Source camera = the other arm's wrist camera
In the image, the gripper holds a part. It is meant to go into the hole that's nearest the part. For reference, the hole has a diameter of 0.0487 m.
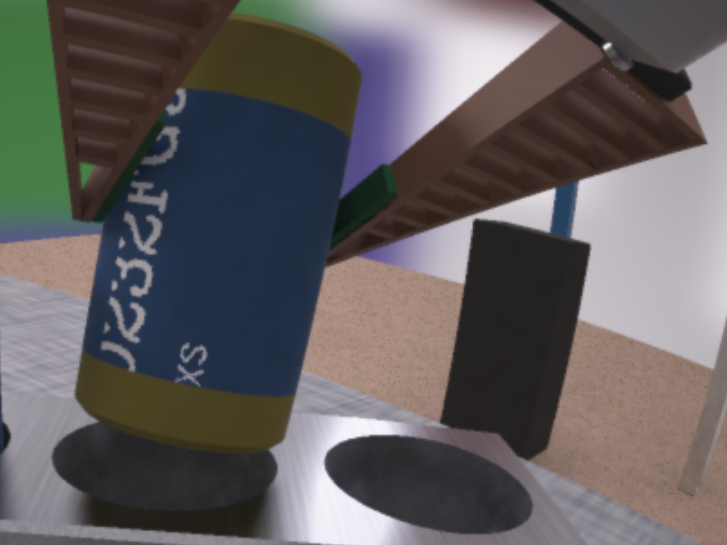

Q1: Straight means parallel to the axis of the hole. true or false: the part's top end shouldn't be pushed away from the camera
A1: true
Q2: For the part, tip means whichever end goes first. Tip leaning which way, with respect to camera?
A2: Toward the camera.
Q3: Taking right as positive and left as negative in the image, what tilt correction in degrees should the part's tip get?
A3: 8°
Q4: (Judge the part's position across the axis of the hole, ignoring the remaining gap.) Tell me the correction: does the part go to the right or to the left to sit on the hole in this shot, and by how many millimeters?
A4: To the left, 2.5 millimeters
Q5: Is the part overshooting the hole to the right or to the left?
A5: right
